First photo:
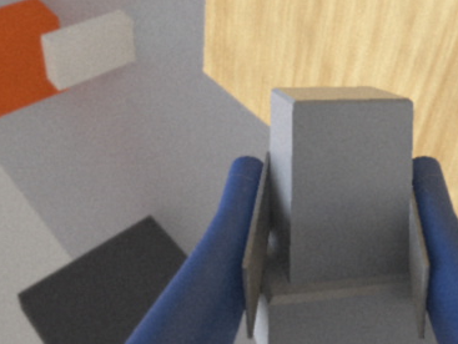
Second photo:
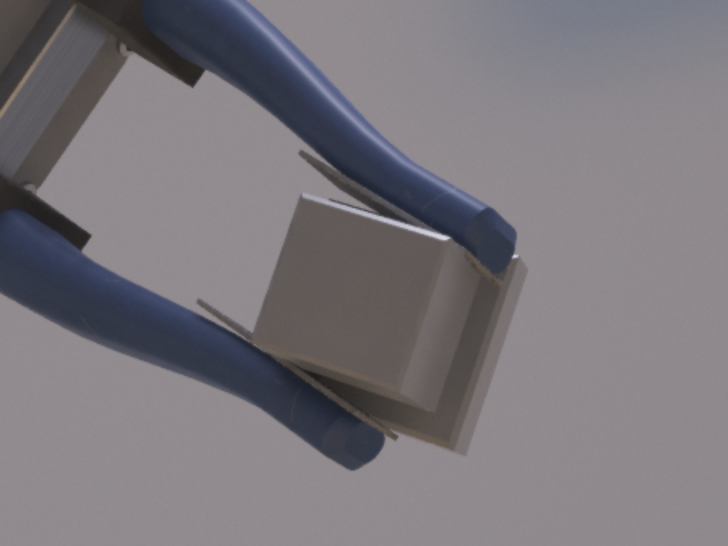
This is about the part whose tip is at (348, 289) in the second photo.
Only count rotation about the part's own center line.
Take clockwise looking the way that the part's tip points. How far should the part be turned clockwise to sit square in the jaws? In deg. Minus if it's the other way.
-16
